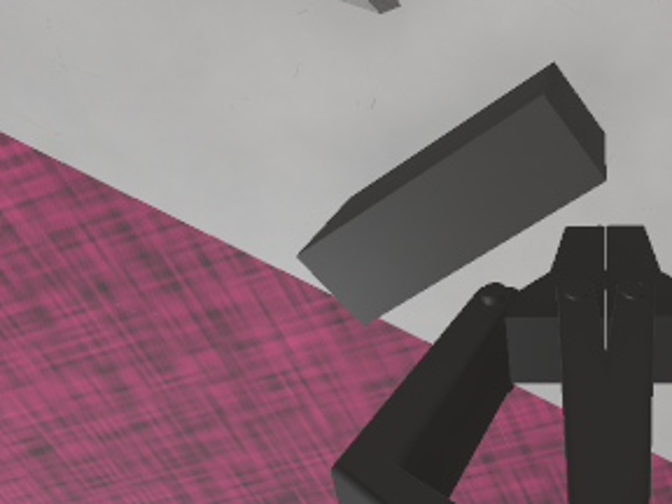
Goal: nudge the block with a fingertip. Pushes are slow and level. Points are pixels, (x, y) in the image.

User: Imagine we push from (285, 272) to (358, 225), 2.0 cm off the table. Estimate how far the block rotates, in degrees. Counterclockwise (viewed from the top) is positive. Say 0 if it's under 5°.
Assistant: 0
